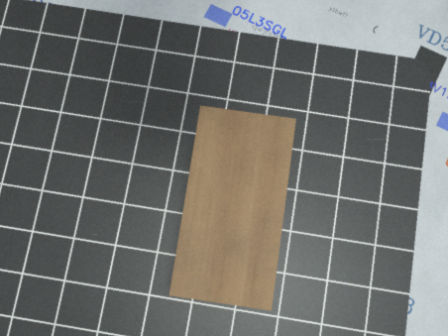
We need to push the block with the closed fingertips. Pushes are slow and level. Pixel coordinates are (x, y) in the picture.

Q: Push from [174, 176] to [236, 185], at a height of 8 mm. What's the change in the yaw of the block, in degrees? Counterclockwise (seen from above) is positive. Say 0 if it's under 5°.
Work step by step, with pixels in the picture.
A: In the picture, it goes mostly right.
The center of mass is at [234, 213]. Projected to the push's height, it's at [233, 219].
The push's line passes above the center of mass.
Pushing right, above the center of mass, turns it clockwise.
Answer: -30
